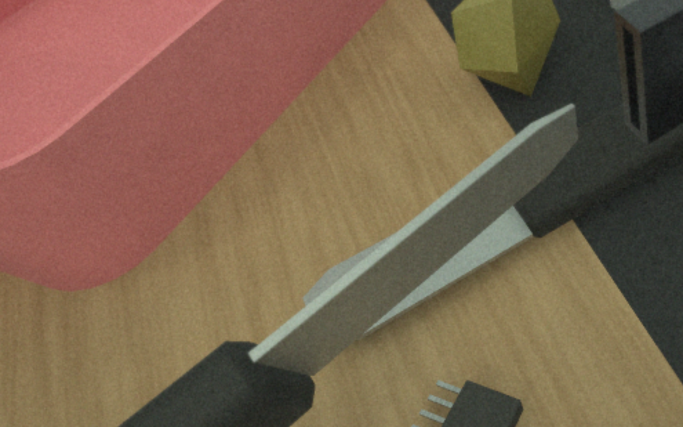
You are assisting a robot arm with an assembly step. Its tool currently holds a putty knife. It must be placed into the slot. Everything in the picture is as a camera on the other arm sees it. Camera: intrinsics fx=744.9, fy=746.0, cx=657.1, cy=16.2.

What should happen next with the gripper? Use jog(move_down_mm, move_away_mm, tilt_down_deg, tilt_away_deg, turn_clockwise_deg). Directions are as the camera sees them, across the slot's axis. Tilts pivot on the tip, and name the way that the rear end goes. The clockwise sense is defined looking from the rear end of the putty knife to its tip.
jog(-1.2, -2.3, -9, -5, -19)
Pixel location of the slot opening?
(631, 81)
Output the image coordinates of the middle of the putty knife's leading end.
(575, 122)
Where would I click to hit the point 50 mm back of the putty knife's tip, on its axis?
(323, 332)
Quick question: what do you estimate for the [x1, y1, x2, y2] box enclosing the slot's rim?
[622, 25, 640, 132]
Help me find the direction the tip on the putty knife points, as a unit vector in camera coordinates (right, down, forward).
[0.72, -0.58, 0.38]
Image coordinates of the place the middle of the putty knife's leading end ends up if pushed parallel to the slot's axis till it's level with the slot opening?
(630, 89)
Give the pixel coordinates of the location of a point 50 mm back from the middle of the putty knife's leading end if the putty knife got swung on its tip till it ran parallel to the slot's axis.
(290, 288)
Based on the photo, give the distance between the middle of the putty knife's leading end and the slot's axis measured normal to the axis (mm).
2.5 mm
